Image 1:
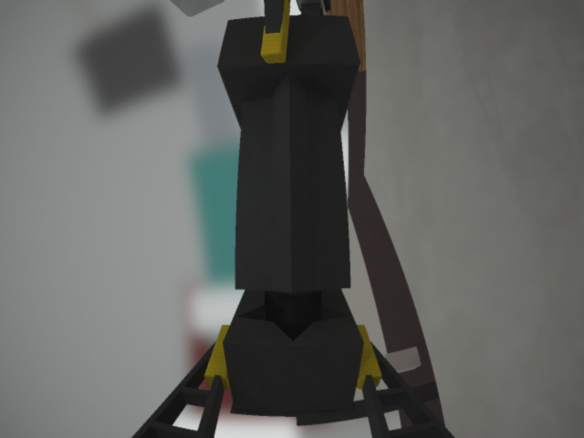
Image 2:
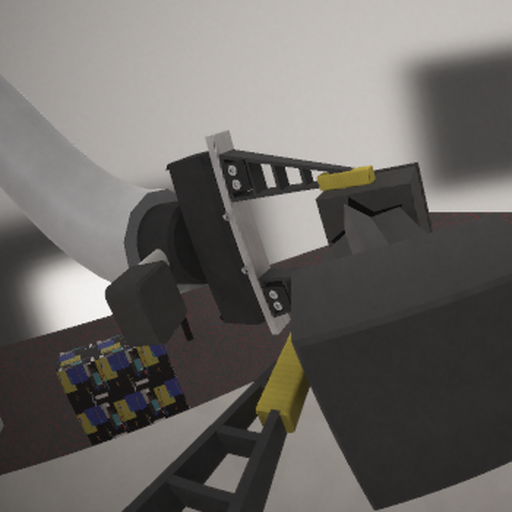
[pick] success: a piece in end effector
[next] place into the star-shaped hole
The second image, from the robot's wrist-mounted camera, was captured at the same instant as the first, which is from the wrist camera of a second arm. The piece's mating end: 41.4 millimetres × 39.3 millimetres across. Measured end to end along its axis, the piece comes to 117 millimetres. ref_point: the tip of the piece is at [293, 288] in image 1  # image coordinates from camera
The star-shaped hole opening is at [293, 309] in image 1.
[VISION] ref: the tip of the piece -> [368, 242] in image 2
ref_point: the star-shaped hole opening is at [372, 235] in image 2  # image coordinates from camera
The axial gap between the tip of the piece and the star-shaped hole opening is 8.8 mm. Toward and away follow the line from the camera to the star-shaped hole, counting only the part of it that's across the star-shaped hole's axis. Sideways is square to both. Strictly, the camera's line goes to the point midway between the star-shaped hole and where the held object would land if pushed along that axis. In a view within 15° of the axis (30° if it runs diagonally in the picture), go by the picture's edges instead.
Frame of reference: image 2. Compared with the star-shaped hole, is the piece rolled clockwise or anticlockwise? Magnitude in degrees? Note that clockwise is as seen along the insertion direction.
clockwise, 1°
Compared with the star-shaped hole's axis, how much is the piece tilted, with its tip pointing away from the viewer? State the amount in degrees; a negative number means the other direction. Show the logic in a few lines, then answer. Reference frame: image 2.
Tip at [368, 242]
50 mm back along its center line: [392, 286]
If it were straight, that would be at [343, 298]
The difference has a component of 26.3 px toward the viewer
At about 2.37 px/mm, that's 26.3 / 2.37 = 11.1 mm
Its back end leans asin(11.1 / 50) = 13° that way, so its tip points away from the viewer
Final answer: +13
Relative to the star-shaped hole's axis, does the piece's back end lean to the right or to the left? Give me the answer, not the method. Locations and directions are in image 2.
right
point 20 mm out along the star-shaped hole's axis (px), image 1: [293, 260]
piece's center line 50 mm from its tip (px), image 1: [291, 164]
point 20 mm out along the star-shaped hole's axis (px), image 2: [364, 252]
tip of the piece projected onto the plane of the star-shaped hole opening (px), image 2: [372, 235]
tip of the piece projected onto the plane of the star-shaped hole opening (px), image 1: [293, 309]
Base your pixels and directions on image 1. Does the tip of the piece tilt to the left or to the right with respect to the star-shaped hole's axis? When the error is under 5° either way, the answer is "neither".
neither
